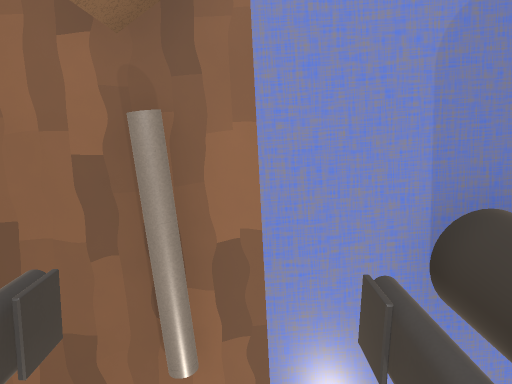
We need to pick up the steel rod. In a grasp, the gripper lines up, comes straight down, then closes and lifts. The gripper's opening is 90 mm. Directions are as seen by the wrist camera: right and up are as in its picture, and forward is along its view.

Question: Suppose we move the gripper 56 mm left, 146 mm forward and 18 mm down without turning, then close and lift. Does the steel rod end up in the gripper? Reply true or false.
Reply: false

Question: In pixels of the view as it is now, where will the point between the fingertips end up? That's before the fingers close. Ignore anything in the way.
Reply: (153, 268)

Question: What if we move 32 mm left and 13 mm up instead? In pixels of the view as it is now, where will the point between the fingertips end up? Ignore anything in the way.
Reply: (104, 263)

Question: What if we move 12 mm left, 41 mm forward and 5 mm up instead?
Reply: (194, 264)

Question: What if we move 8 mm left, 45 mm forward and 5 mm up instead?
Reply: (204, 263)

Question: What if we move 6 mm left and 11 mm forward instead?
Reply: (197, 296)

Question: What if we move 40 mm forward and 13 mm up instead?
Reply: (223, 244)

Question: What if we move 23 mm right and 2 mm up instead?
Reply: (286, 298)

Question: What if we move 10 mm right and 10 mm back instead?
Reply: (243, 316)
